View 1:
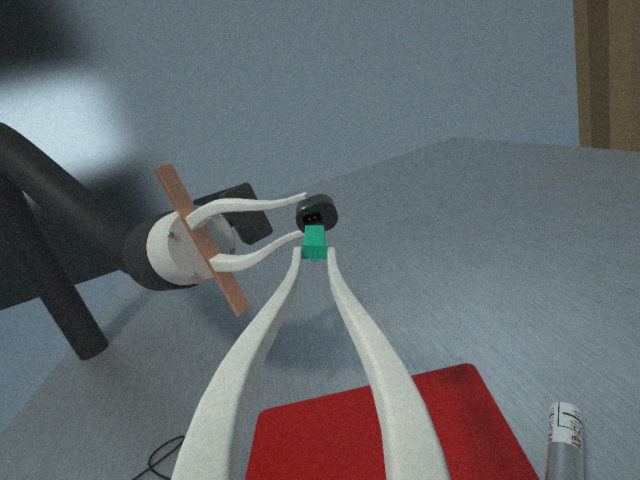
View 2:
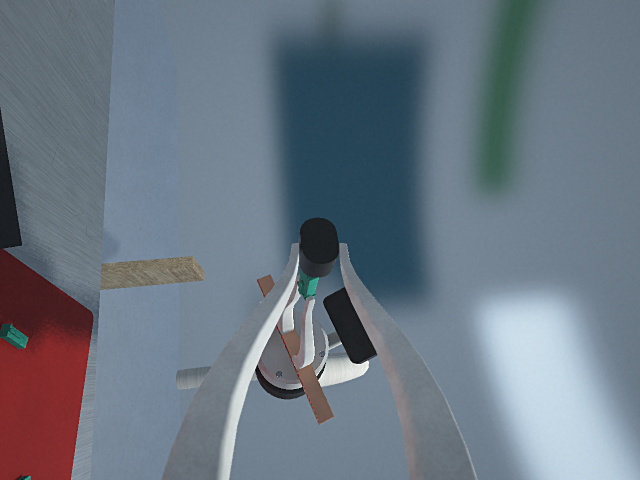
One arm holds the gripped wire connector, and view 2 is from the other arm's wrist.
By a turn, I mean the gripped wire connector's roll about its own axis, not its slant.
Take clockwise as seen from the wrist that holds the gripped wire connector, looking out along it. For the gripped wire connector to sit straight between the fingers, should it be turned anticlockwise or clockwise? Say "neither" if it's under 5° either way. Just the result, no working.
neither
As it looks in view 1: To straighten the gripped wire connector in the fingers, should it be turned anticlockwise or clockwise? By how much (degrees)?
0°
